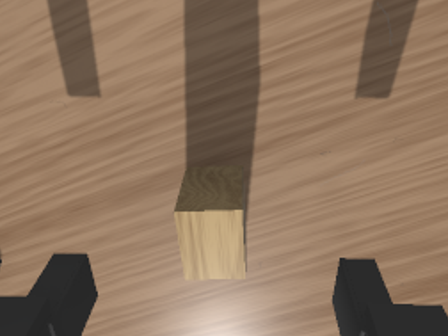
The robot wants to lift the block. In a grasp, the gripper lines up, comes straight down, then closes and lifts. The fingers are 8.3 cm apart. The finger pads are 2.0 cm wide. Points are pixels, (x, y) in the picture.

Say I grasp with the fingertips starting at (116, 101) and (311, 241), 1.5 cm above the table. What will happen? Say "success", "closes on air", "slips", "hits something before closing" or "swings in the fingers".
slips
